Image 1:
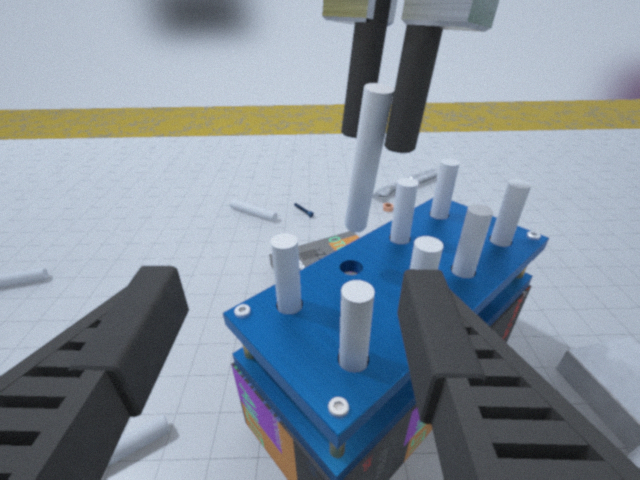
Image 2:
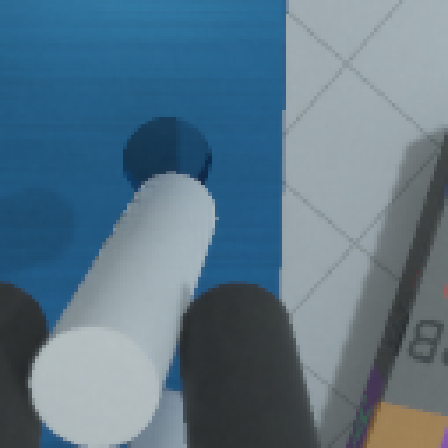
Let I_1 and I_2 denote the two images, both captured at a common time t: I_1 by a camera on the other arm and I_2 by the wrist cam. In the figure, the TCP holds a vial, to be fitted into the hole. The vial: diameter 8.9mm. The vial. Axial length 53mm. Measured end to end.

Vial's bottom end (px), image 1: (355, 226)
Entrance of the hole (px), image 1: (351, 267)
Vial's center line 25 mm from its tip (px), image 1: (364, 170)
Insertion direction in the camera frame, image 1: [0.01, 0.82, 0.58]
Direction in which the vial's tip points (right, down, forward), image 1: [-0.07, 0.74, 0.67]
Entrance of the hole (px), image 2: (167, 160)
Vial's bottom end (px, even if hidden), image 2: (173, 213)
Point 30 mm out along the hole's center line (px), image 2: (177, 226)
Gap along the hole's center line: 20 mm
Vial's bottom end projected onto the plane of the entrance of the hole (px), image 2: (167, 170)
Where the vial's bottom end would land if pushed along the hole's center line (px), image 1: (353, 266)
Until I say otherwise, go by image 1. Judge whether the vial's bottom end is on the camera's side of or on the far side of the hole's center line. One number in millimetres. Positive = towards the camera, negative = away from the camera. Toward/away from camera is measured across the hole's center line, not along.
-1
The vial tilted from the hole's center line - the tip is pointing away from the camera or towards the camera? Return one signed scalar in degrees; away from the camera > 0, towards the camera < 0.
+6
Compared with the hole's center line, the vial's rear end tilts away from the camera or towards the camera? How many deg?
6 degrees towards
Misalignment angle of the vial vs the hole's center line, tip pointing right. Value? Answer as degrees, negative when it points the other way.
-5
